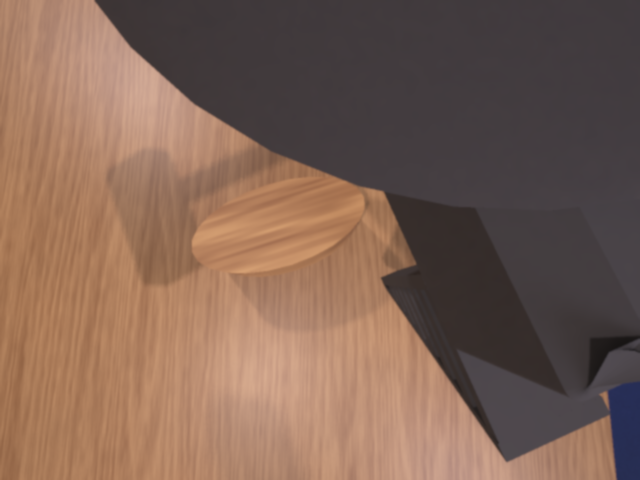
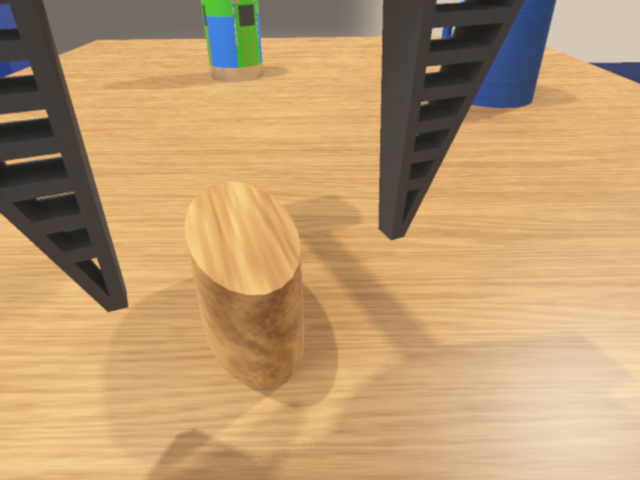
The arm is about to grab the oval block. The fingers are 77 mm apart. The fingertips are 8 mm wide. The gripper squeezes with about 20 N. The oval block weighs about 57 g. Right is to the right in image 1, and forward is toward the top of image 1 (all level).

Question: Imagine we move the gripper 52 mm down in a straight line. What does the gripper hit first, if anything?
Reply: The table
